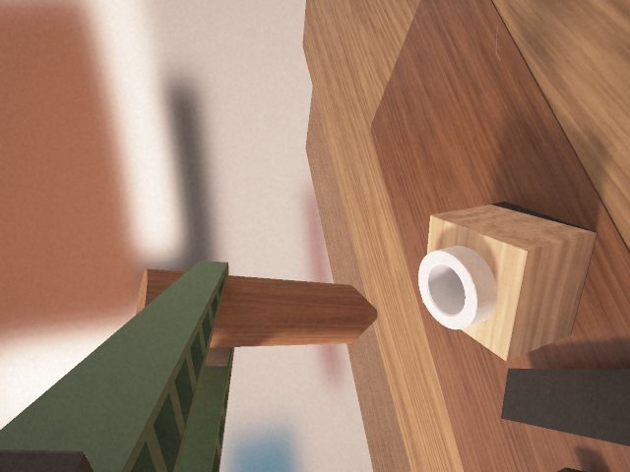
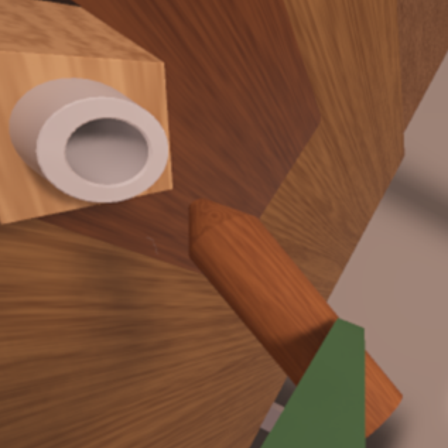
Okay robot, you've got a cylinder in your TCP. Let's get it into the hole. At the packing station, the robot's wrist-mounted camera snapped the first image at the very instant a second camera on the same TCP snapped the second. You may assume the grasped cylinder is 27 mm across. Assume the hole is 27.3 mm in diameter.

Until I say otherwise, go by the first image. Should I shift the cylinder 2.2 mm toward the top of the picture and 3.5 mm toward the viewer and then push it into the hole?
Not yet. Tilt the cylinder's tail end 13° toward the bottom of the picture and 14° away from the viewer, pivoting on its tip. Then make that move, and push it straight in.

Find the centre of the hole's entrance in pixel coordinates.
(444, 289)

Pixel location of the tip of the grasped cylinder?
(372, 314)

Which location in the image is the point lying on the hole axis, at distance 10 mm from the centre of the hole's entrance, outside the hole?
(429, 293)

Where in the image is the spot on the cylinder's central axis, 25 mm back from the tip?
(330, 313)

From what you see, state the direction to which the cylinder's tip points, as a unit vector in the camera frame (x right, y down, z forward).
[0.85, 0.14, 0.51]

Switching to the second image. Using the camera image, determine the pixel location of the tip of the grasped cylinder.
(198, 204)

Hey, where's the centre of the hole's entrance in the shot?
(112, 154)

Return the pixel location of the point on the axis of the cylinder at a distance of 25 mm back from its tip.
(242, 257)

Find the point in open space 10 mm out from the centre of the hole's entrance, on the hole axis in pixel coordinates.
(130, 167)

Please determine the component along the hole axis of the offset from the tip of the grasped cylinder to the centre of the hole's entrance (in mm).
43.6 mm

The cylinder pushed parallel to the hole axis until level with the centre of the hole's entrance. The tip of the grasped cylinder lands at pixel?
(115, 144)

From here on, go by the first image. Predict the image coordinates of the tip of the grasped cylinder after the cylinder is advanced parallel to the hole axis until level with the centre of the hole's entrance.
(441, 294)

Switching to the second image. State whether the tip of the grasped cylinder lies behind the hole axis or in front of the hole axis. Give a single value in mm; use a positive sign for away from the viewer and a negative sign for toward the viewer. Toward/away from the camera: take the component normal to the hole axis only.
-2.0
